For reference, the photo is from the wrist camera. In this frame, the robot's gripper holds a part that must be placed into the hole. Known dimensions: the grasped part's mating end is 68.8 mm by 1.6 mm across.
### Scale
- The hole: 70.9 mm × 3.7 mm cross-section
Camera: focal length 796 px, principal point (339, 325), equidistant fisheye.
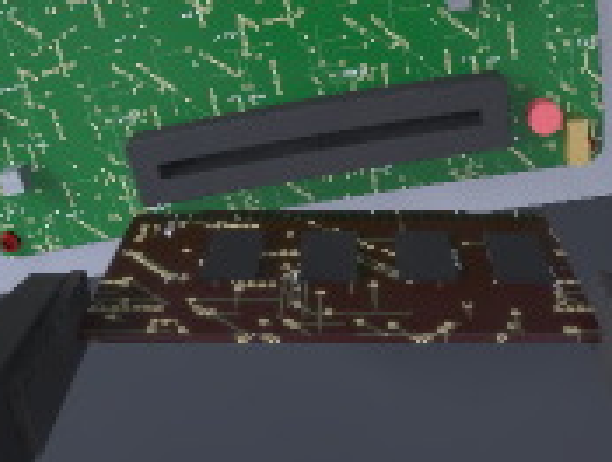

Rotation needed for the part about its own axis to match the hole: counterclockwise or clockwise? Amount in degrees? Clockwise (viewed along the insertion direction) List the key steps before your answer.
Across its leading end, its midline runs from (144, 215) to (534, 216)
Matched to the hole, that would run from (151, 246) to (535, 184)
So it's rolled about 10° clockwise
=> counterclockwise, 10°
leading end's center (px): (339, 213)
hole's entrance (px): (316, 142)
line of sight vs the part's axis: 25°
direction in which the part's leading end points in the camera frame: [0.00, -0.55, 0.84]
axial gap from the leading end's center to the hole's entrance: 40.5 mm
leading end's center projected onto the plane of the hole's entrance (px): (339, 131)
